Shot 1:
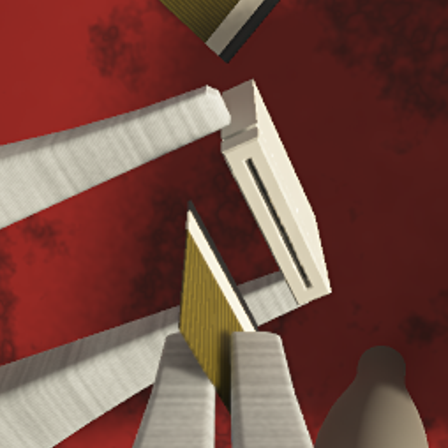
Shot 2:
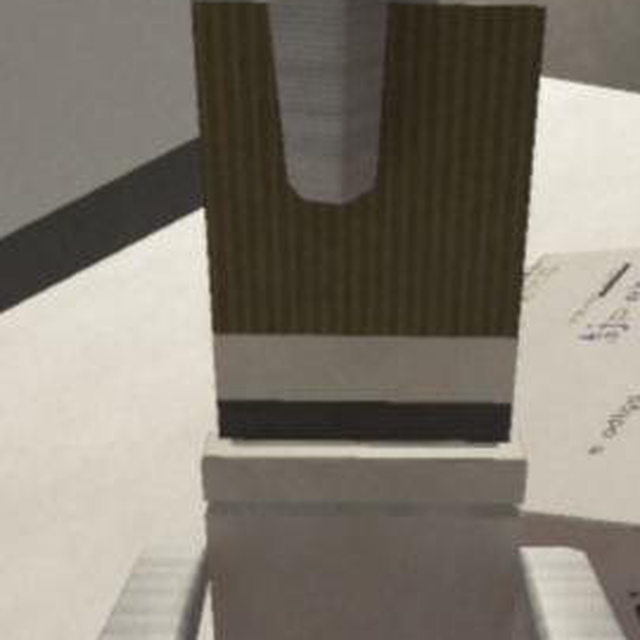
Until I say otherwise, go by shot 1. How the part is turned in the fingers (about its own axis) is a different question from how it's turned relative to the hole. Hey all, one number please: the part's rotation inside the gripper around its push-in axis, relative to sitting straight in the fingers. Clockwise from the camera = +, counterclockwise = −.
-25°
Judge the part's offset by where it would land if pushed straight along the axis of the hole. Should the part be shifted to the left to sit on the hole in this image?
No
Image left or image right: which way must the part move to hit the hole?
Image right
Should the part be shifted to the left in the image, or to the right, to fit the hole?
It should be shifted to the right.
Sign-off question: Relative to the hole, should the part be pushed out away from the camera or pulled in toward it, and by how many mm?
In toward the camera, 3.6 mm
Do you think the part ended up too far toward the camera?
No
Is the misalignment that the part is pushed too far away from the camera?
Yes
